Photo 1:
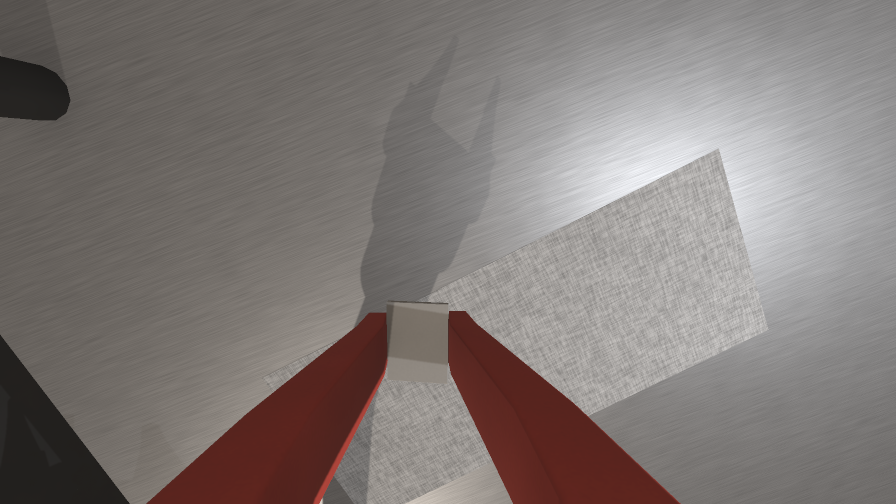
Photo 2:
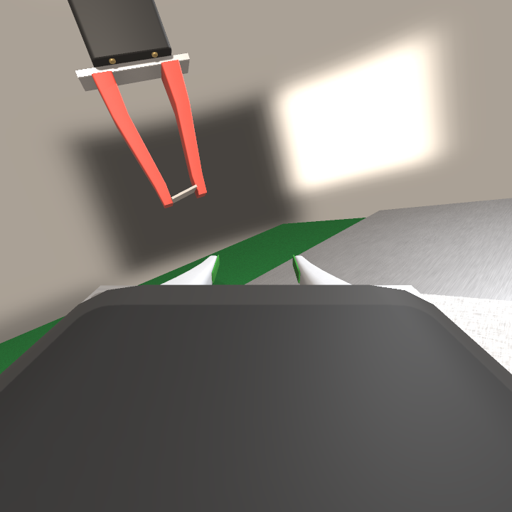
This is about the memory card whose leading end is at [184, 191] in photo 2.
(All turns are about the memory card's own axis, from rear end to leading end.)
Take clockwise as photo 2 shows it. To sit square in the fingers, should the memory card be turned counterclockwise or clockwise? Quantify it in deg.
10° clockwise
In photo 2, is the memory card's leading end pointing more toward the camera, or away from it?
toward
